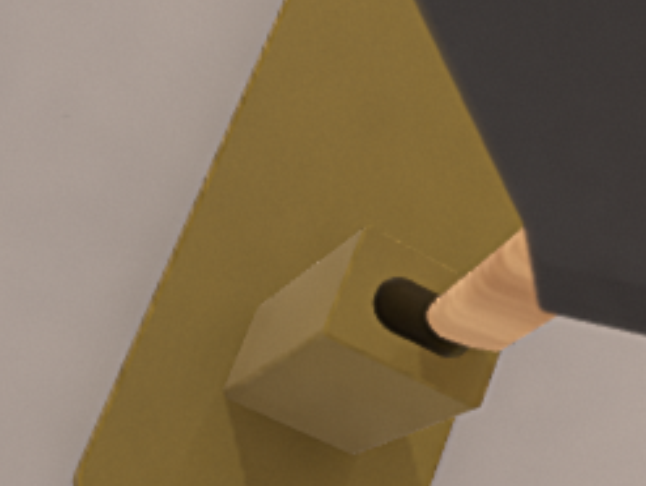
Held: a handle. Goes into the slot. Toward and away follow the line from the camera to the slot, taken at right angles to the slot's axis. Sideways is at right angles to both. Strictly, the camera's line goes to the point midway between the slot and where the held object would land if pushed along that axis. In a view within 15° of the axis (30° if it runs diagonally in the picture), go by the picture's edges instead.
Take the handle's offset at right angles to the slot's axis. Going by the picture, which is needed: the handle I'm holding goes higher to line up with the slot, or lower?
higher
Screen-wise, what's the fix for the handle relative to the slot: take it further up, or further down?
Take it further up on the screen.
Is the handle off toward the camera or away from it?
away
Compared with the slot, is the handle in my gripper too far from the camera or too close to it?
It's too far from the camera.
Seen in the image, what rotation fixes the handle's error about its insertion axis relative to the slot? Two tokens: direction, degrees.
clockwise 6
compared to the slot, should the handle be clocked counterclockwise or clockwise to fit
clockwise
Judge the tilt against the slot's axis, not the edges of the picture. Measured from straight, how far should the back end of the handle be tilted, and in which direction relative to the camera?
8°, away from the camera
